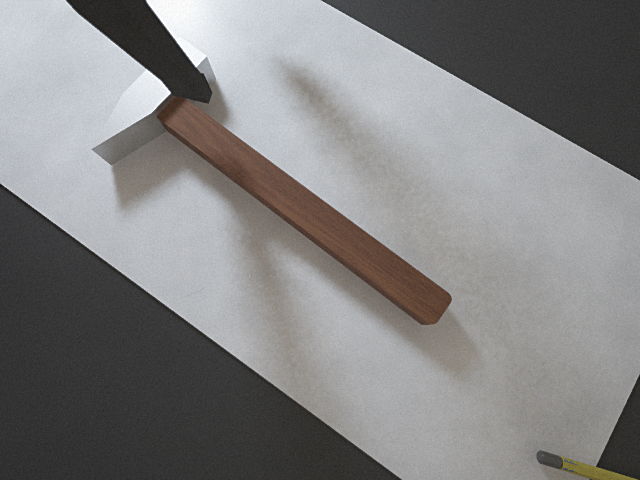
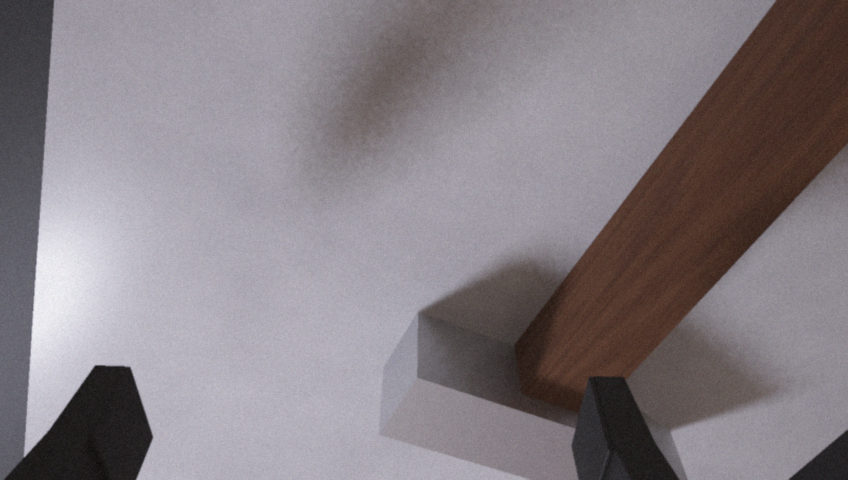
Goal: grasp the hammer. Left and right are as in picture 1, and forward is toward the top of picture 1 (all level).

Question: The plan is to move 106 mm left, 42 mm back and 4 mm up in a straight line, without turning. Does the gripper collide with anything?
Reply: No
